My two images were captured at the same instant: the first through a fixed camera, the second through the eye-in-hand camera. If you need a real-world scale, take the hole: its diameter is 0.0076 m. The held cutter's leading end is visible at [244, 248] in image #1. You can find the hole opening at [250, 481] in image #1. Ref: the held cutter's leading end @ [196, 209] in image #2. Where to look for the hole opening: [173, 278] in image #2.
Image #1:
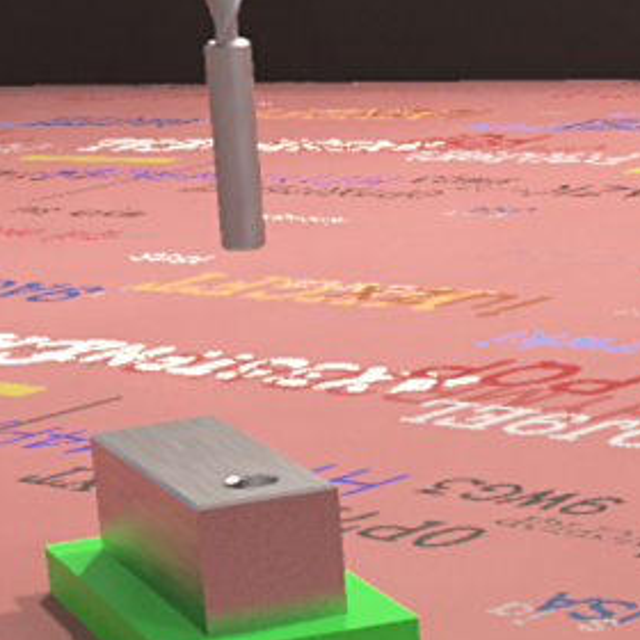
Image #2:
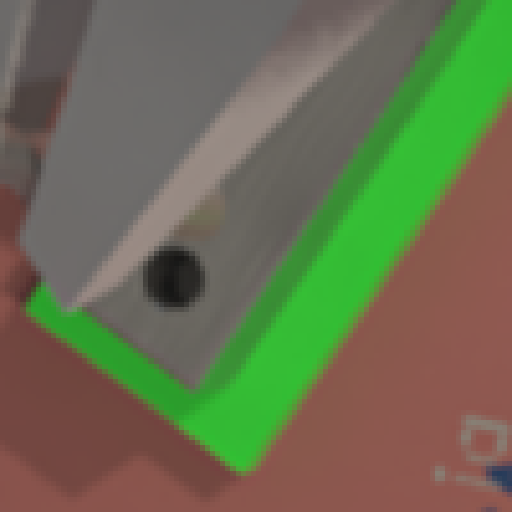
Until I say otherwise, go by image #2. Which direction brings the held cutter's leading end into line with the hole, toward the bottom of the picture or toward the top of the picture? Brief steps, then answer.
Leading end at [196, 209], hole at [173, 278]
Gap along the axis ≈ 31.2 mm
Pushed straight in, it lands at [260, 226]
Its miss has a component of 52.9 px toward the top of the picture
Scale that way ≈ 8.48 px/mm
Offset = 52.9 / 8.48 = 6.2 mm
Final answer: down

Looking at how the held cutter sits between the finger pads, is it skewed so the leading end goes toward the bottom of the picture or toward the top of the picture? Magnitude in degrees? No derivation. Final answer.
1° up

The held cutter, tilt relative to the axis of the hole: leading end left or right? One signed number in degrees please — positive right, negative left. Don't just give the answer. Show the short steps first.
Leading end at [196, 209]
50 mm back along its center line: [41, 172]
If it were straight, that would be at [39, 168]
The difference has a component of 2.6 px right
At about 12.38 px/mm, that's 2.6 / 12.38 = 0.2 mm
Its tail end leans asin(0.2 / 50) = 0° that way
Final answer: 0

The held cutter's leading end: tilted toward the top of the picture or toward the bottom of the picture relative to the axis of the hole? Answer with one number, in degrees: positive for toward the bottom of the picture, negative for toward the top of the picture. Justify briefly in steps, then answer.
Leading end at [196, 209]
50 mm back along its center line: [41, 172]
If it were straight, that would be at [39, 168]
The difference has a component of 4.3 px toward the bottom of the picture
At about 12.96 px/mm, that's 4.3 / 12.96 = 0.3 mm
Its tail end leans asin(0.3 / 50) = 0° that way
Final answer: 0
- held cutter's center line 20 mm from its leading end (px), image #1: [232, 106]
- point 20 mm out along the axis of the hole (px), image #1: [238, 342]
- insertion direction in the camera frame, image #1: [0.11, 0.95, 0.30]
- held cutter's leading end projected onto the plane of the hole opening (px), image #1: [263, 462]
